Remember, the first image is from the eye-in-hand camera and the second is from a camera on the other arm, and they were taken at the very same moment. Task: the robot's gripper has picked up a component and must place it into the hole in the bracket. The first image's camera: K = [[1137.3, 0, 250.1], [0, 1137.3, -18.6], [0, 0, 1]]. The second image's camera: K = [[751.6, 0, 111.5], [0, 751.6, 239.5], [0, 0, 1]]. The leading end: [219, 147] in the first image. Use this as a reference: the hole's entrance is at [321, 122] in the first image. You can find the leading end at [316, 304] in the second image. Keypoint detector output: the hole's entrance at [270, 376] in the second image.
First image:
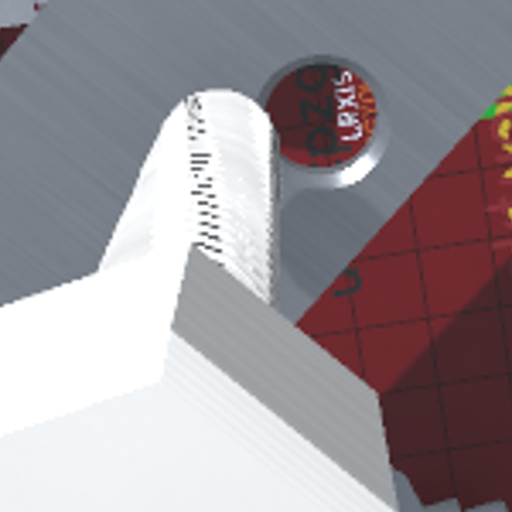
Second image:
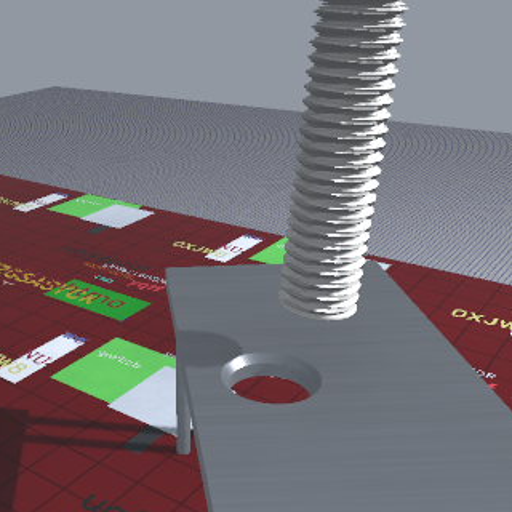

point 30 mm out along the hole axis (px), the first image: [334, 181]
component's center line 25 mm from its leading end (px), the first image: [210, 191]
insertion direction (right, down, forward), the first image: [0.00, -0.17, 0.99]
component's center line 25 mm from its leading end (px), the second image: [330, 211]
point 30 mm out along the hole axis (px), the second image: [275, 263]
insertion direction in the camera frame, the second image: [0.03, 0.94, 0.35]
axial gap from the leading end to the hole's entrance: 13.8 mm
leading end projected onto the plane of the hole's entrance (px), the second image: [313, 352]
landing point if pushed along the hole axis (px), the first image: [221, 122]
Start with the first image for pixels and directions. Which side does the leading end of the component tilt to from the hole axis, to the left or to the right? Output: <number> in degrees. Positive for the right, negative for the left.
1
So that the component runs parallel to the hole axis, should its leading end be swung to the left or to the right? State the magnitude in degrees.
1° left
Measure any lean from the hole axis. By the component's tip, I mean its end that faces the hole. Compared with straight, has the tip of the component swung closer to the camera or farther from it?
farther
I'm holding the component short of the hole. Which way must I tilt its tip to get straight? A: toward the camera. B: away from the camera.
A
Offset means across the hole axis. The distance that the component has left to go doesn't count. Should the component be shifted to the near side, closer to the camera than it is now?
No
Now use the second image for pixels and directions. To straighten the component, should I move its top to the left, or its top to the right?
Top to the left
